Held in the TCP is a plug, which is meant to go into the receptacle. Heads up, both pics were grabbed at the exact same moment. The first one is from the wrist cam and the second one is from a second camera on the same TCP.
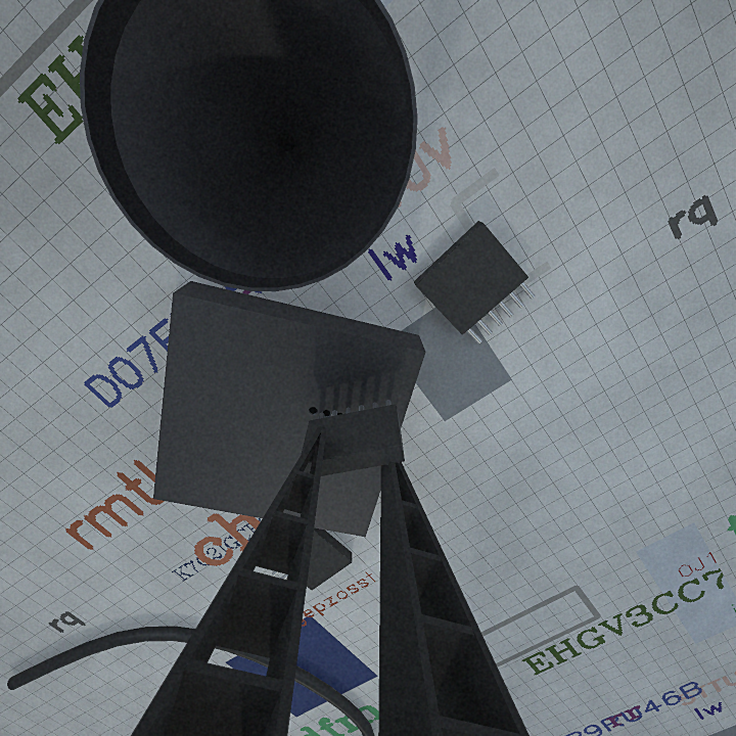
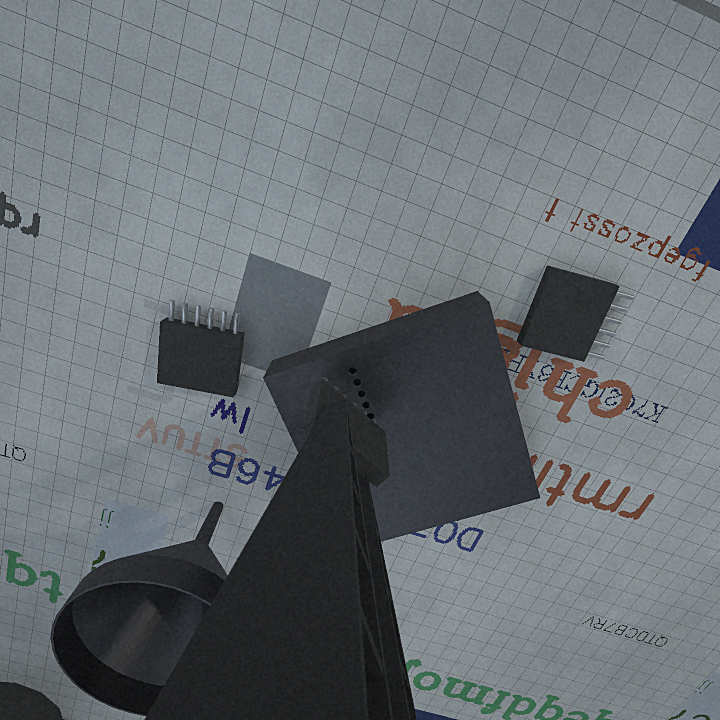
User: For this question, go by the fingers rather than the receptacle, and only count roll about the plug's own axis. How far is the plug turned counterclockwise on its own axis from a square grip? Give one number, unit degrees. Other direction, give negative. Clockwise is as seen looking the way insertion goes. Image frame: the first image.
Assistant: 31
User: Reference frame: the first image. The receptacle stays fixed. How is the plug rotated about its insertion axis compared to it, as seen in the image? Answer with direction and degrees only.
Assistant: counterclockwise 27 degrees
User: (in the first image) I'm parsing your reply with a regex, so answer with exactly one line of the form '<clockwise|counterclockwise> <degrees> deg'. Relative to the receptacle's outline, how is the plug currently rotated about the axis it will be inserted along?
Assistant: counterclockwise 27 deg
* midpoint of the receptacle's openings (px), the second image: (363, 400)
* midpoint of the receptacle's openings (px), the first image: (346, 417)
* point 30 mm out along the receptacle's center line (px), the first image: (344, 464)
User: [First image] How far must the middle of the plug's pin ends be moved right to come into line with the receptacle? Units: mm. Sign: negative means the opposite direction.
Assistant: -3
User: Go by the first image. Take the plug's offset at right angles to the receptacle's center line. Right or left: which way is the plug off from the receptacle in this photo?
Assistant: It's off to the right.
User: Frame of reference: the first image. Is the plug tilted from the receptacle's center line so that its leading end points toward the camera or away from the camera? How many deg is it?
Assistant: 0°
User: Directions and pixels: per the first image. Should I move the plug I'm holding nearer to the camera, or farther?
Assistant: I should move it farther.
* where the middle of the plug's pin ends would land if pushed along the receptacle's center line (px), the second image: (349, 399)
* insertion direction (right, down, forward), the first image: [-0.03, -0.39, 0.92]
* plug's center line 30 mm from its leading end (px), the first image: (352, 453)
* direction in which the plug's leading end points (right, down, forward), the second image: [0.00, -0.38, 0.92]
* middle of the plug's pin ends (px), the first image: (354, 408)
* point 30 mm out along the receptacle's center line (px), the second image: (363, 441)
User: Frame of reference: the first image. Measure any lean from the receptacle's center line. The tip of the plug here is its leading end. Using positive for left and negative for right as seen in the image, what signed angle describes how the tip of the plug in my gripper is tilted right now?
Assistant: -2°
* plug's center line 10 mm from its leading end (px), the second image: (348, 413)
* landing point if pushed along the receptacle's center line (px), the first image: (354, 407)
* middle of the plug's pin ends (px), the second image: (349, 400)
